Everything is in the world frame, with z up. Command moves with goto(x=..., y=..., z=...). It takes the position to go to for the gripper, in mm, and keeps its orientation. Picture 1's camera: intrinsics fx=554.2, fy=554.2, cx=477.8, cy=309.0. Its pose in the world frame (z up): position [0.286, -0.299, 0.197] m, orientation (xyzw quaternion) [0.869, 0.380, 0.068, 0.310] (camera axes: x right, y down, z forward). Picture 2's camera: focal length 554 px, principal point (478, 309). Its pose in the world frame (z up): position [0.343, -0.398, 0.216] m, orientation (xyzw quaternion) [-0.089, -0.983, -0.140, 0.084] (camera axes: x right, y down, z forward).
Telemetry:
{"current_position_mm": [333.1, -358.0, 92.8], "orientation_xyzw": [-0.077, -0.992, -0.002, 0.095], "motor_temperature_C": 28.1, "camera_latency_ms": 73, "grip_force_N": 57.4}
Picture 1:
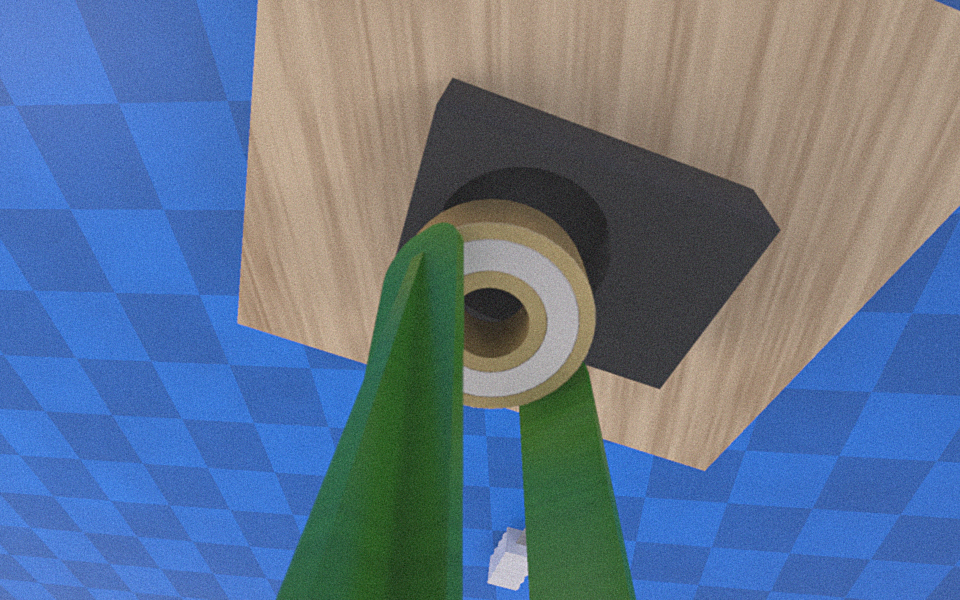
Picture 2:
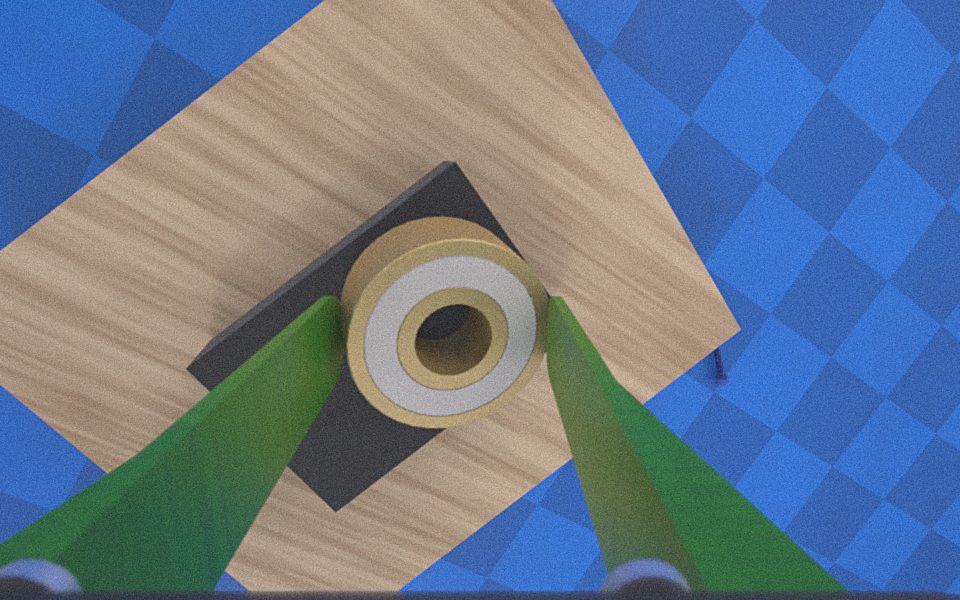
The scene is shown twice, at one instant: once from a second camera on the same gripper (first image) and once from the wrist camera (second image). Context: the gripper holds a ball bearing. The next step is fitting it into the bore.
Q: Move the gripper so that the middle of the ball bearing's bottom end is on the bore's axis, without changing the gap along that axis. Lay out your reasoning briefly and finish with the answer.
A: Now at [333.1, -358.0, 92.8]
Move by [1.7, 7.0, 0.0]
x: 333.1 + 1.7 = 334.8
y: -358.0 + 7.0 = -351.0
z: 92.8 + 0.0 = 92.8
So: goto(x=334.8, y=-351.0, z=92.8)

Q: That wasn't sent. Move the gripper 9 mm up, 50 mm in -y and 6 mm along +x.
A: goto(x=339.1, y=-408.0, z=101.8)
